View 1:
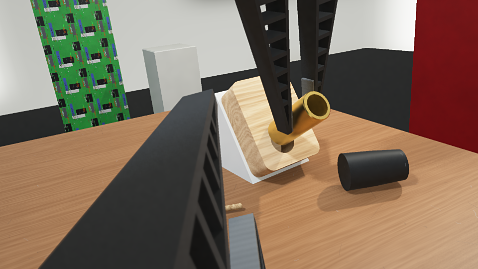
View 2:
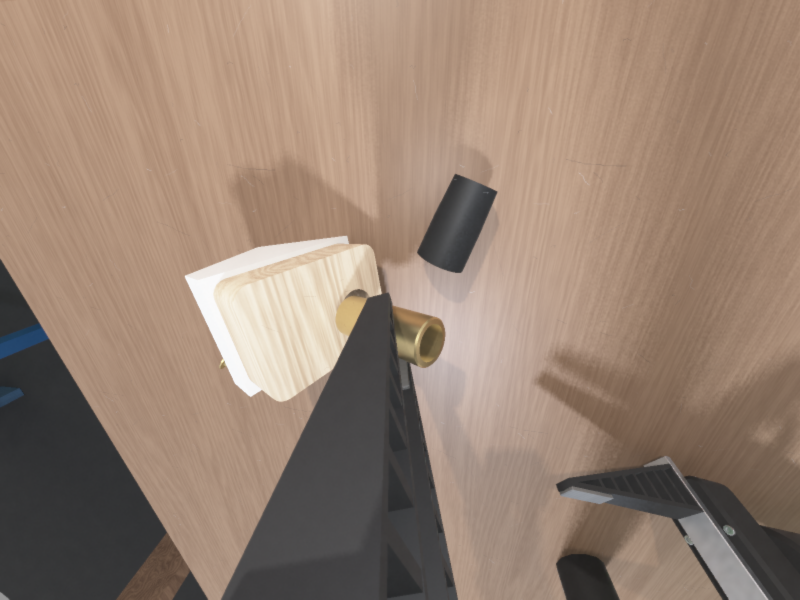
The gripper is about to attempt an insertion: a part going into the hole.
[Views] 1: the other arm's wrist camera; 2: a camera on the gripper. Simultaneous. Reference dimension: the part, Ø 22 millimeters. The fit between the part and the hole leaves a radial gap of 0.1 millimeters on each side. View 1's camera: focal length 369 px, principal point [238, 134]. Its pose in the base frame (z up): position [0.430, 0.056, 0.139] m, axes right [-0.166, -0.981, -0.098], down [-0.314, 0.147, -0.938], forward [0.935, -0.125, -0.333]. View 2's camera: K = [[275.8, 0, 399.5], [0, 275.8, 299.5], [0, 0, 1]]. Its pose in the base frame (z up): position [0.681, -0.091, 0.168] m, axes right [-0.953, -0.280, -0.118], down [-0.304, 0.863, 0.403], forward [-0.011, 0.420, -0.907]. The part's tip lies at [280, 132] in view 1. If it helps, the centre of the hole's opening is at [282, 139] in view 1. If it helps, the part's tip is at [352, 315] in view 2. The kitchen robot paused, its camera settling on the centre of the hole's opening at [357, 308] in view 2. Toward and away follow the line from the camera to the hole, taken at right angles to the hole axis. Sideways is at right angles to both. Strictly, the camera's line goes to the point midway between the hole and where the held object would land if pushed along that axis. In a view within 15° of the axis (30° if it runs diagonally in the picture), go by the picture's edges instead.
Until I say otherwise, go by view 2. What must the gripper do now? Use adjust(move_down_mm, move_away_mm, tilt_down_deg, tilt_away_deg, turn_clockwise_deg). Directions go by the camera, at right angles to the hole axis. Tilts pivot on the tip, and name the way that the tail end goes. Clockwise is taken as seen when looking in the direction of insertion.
adjust(-4.2, 4.2, -2, 1, 0)
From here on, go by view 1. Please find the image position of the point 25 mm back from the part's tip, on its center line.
[296, 120]
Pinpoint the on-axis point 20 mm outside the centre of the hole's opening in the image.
[296, 131]
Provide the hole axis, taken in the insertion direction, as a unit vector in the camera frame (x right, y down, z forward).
[-0.42, 0.32, 0.85]
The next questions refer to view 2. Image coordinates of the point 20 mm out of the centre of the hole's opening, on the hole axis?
[382, 315]
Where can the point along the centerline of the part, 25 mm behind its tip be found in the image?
[385, 327]
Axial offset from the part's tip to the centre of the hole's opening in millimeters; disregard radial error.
2.6 mm
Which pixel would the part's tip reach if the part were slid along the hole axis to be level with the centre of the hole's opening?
[349, 314]
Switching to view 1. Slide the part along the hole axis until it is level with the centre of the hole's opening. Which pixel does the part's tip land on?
[278, 133]
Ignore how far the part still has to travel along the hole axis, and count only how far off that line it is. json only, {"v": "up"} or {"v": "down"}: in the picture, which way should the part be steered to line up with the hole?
{"v": "down"}
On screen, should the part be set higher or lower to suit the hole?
lower
